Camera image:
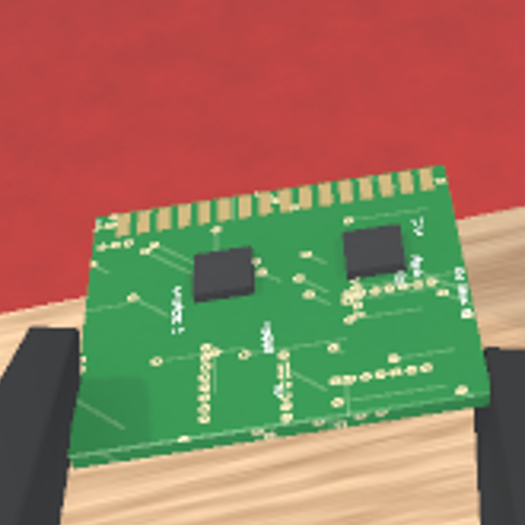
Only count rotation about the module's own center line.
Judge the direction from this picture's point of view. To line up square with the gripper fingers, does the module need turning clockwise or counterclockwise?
Clockwise
